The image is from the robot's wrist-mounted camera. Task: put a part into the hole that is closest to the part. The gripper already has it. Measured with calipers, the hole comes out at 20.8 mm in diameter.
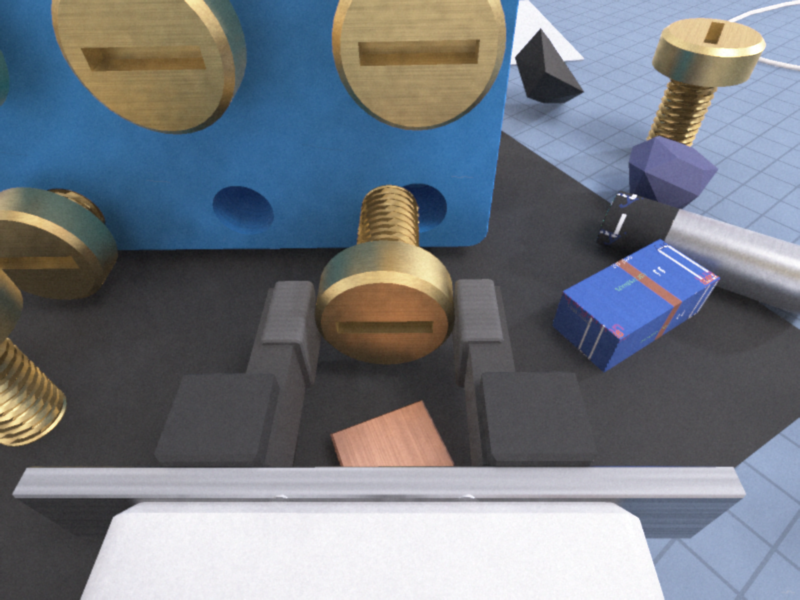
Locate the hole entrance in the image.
[417, 209]
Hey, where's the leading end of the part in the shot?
[389, 207]
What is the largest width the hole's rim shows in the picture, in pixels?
60 px
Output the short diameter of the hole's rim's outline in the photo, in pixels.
49 px
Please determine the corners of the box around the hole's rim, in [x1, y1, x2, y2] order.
[387, 183, 447, 232]
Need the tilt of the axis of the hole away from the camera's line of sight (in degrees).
36.6 degrees
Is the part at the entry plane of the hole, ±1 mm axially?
Yes
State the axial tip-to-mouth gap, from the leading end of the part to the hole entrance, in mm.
0.2 mm
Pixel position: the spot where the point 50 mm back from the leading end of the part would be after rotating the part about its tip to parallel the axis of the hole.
[384, 318]
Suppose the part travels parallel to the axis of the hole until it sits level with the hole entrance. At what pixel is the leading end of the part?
[389, 207]
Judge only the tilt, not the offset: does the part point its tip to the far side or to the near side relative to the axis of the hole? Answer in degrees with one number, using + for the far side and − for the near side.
0.3
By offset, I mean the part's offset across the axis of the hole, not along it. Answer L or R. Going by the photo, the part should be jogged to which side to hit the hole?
R
